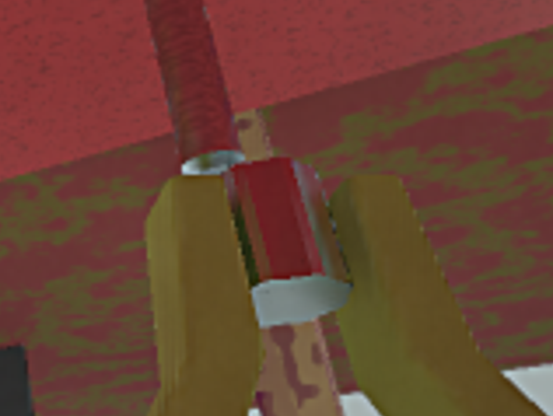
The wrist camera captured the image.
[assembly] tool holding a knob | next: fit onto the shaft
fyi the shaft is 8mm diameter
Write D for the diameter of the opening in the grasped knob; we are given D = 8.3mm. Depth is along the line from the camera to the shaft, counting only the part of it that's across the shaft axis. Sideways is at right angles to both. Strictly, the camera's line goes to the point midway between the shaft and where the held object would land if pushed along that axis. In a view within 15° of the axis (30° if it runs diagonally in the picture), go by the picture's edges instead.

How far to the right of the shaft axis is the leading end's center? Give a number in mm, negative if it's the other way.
4.4

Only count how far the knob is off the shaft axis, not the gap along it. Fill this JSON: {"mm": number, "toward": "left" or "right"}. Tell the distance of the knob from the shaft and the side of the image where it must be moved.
{"mm": 4.4, "toward": "left"}

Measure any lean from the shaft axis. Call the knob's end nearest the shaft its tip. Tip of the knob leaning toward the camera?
No

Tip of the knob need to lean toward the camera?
Yes

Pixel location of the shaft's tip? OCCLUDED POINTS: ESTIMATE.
(215, 174)

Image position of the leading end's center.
(255, 186)

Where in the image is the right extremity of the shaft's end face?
(234, 170)

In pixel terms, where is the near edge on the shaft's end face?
(213, 167)

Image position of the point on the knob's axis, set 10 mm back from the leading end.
(274, 253)

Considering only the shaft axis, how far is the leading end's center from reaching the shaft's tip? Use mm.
2.2 mm

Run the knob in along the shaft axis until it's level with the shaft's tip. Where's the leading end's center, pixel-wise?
(252, 171)
